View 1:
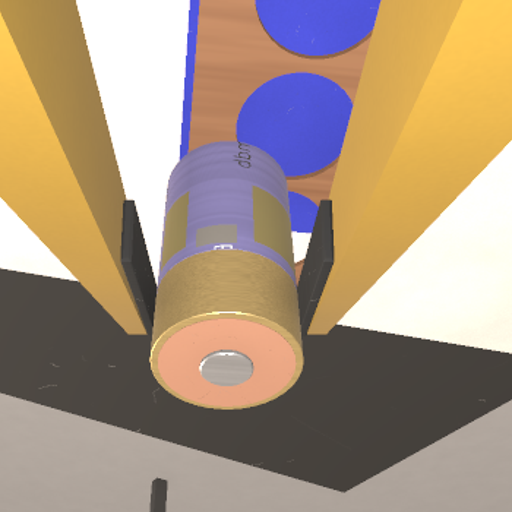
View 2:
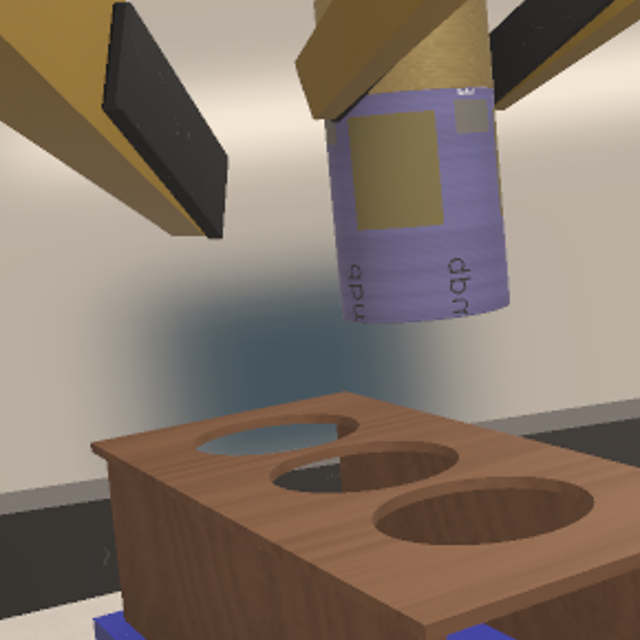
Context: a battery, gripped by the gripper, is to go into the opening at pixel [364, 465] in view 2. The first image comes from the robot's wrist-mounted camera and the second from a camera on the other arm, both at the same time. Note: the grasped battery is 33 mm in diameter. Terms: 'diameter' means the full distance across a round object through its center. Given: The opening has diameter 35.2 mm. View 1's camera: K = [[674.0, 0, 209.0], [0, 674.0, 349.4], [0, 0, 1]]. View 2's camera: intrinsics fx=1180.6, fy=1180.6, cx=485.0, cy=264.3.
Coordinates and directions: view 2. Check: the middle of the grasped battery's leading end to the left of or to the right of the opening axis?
right
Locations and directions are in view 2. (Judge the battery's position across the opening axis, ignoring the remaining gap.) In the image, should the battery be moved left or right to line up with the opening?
Left
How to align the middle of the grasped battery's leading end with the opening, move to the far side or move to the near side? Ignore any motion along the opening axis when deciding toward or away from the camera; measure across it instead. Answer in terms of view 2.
near side
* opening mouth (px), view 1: (295, 129)
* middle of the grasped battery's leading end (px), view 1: (227, 193)
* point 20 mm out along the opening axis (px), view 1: (300, 169)
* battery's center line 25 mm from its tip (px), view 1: (227, 254)
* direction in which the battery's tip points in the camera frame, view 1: [0.02, -0.76, 0.65]
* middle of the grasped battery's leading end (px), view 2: (426, 310)
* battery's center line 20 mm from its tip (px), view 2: (418, 209)
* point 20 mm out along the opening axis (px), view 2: (354, 358)
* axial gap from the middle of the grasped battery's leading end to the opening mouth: 25.7 mm
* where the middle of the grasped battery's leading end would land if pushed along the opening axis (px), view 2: (437, 439)
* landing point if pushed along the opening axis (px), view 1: (227, 140)
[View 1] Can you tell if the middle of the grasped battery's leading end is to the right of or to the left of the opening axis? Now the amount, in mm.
20.3 mm left
